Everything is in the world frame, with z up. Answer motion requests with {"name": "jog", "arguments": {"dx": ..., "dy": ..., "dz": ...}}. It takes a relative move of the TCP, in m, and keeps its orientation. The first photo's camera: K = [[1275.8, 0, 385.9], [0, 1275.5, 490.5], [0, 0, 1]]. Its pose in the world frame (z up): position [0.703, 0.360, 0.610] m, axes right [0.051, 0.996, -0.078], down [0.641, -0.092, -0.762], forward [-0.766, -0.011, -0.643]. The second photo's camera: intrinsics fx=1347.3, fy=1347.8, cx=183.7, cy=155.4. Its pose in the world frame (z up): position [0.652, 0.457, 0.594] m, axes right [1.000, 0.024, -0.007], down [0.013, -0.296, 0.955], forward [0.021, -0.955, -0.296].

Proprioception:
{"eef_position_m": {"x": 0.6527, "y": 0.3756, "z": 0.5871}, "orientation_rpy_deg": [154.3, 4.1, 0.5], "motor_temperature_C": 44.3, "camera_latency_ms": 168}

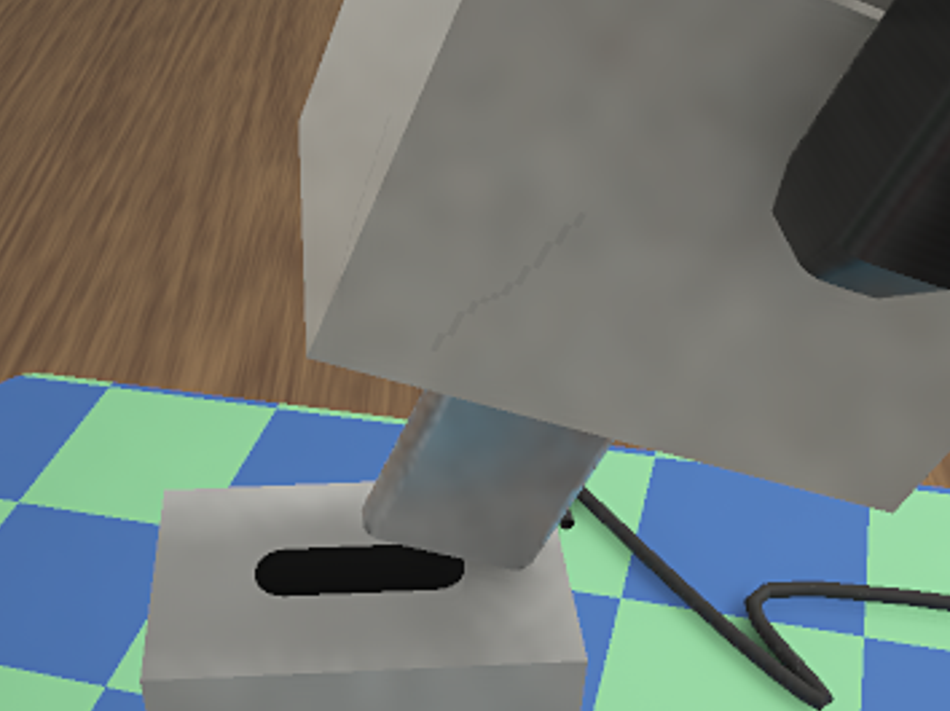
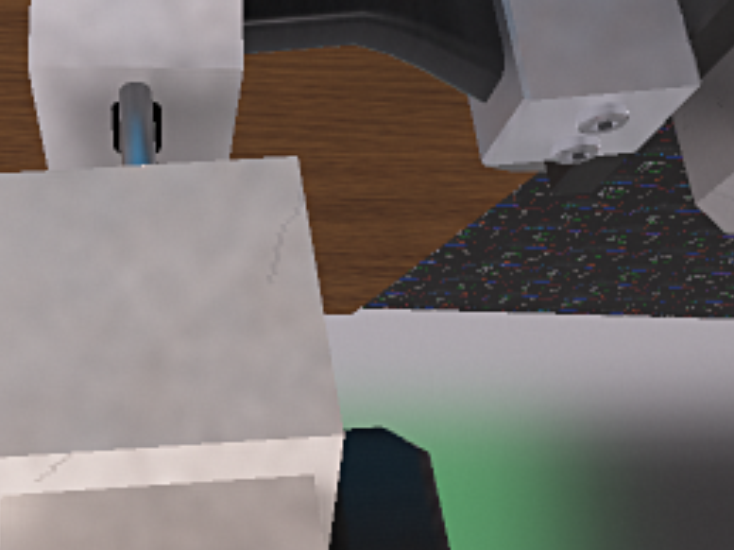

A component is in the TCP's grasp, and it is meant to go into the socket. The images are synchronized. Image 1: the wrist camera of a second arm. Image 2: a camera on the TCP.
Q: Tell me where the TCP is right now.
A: {"x": 0.6527, "y": 0.3756, "z": 0.5871}
